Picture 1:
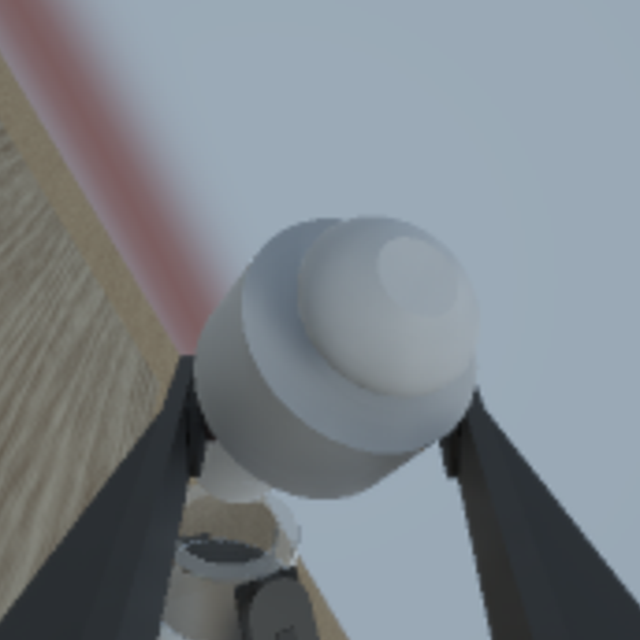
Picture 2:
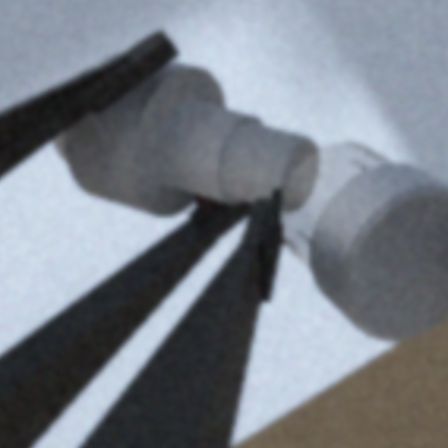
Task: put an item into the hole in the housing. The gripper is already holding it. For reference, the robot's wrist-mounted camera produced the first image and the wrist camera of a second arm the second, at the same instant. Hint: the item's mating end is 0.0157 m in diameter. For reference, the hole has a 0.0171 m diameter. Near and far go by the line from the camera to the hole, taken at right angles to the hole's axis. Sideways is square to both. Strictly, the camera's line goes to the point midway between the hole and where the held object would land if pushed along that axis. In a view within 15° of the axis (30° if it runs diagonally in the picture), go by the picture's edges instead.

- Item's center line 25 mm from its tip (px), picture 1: (294, 396)
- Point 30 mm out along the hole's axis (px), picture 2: (266, 150)
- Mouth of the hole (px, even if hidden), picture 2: (335, 203)

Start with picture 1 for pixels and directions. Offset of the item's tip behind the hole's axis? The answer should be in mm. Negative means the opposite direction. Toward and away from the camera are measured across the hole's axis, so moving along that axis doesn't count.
0.3
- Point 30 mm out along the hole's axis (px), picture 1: (239, 381)
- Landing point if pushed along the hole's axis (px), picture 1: (225, 526)
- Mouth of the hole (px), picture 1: (227, 527)
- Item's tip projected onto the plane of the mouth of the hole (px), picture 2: (337, 203)
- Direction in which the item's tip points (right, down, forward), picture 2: [0.88, 0.21, -0.43]

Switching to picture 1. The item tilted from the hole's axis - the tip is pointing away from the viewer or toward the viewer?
Away

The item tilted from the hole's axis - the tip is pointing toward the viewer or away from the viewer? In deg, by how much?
27.4 deg away
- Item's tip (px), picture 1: (231, 458)
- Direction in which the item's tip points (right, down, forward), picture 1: [-0.38, 0.48, 0.79]
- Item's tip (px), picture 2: (301, 175)

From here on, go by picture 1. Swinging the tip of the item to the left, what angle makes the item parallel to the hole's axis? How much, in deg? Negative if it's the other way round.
-19.1
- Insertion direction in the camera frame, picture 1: [-0.08, 0.86, 0.50]

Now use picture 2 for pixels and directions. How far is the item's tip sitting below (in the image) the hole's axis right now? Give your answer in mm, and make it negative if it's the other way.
-0.2
